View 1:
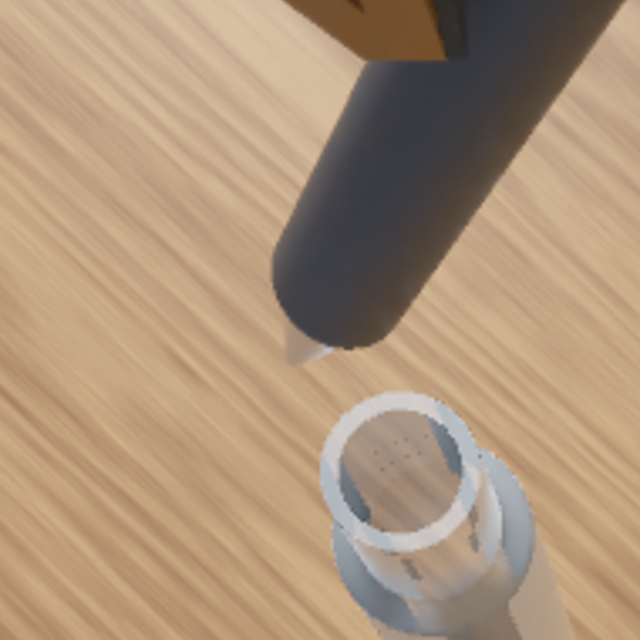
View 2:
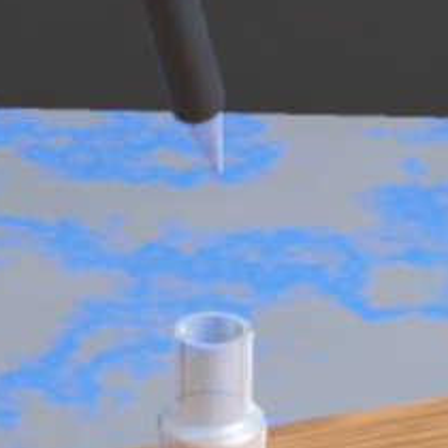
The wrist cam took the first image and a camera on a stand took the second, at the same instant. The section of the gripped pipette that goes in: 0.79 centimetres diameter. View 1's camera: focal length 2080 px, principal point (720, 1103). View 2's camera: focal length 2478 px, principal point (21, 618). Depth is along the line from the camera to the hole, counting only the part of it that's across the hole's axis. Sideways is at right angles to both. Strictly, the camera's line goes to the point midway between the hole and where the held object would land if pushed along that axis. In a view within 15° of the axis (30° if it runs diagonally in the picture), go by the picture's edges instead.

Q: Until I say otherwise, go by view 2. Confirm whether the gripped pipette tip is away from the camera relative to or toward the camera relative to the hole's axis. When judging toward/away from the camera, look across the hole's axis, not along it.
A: Away
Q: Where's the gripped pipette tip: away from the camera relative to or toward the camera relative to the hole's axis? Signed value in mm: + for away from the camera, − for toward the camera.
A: 3.3
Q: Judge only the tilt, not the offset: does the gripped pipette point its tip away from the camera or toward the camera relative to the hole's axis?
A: Away
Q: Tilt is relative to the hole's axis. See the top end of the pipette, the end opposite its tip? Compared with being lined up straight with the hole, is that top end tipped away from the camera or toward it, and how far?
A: Toward the camera, 20 degrees.
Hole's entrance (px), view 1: (400, 471)
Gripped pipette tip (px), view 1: (294, 356)
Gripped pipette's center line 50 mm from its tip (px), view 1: (462, 74)
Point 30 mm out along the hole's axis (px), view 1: (336, 347)
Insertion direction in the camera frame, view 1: [0.02, 0.03, 1.00]
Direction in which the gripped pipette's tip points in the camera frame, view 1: [-0.38, -0.01, 0.92]
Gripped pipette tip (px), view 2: (217, 172)
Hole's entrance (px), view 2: (212, 329)
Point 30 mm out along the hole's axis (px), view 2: (214, 184)
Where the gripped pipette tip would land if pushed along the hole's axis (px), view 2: (214, 321)
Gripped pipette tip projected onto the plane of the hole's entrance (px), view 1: (366, 483)
